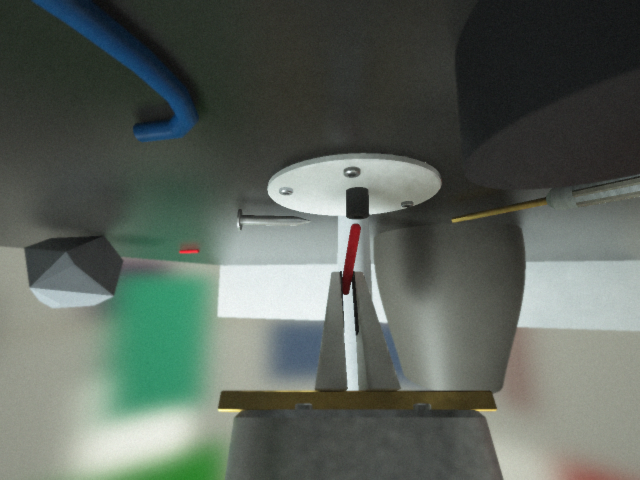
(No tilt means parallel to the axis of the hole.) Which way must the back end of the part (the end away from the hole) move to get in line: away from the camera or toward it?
Toward it

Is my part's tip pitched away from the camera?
No.

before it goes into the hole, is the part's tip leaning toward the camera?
yes

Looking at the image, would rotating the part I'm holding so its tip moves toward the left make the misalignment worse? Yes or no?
No

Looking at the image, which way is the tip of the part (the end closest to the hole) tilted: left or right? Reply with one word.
right

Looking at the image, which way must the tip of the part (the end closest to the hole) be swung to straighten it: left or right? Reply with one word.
left
